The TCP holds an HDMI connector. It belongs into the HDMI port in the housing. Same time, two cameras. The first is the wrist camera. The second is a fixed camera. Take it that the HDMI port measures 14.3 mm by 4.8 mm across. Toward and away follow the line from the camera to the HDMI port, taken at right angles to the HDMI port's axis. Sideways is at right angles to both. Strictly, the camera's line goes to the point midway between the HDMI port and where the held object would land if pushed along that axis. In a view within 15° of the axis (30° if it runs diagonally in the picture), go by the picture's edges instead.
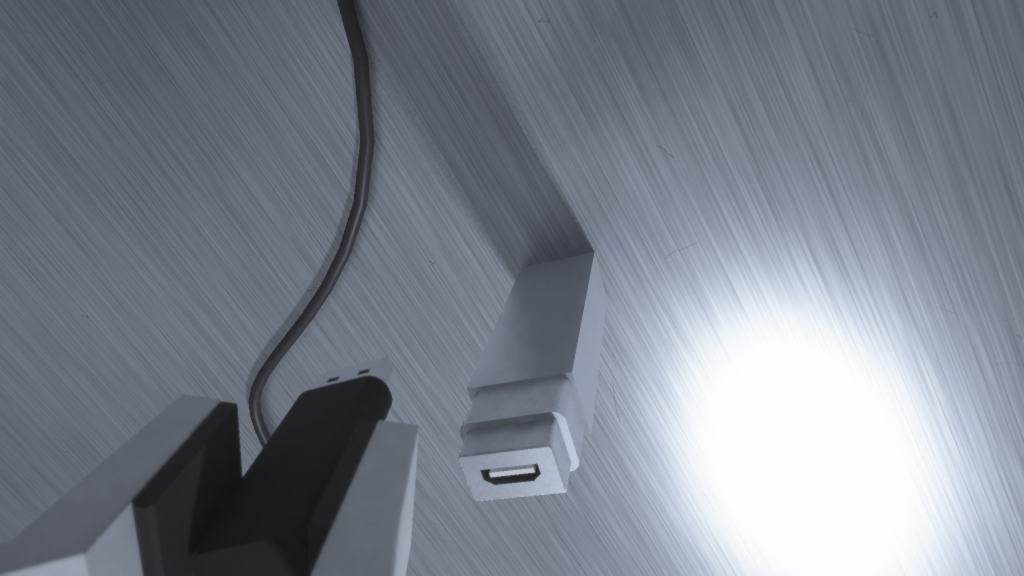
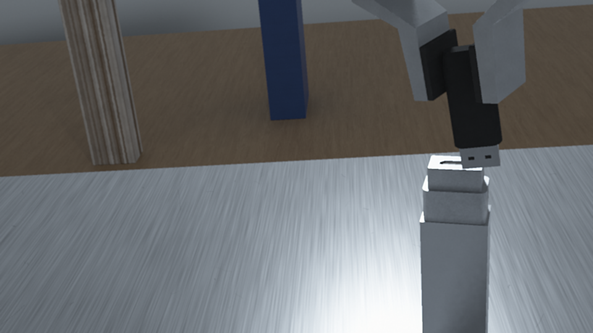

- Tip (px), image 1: (359, 374)
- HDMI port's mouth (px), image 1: (511, 475)
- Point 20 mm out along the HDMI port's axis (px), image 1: (492, 541)
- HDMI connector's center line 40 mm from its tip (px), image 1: (272, 530)
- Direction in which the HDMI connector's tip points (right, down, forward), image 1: [0.06, -0.38, 0.92]
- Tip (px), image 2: (481, 165)
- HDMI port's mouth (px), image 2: (456, 162)
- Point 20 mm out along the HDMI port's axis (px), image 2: (456, 120)
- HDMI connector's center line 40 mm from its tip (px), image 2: (467, 63)
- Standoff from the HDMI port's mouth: 19 mm
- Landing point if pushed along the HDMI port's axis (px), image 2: (480, 209)
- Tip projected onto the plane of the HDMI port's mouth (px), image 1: (394, 328)

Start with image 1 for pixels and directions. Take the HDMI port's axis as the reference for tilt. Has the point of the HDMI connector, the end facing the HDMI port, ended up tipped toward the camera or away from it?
Away from it

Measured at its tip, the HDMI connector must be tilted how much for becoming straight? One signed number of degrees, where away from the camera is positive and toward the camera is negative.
-5°

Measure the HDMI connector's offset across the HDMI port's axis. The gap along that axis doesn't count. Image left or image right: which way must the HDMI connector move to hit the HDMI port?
Image right

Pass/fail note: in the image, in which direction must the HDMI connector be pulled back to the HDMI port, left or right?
Right

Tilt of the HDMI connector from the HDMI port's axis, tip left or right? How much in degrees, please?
Left, 6 degrees

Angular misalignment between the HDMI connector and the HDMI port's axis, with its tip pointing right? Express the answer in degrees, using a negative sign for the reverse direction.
-6

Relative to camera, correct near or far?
Far

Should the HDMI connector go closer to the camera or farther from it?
Farther
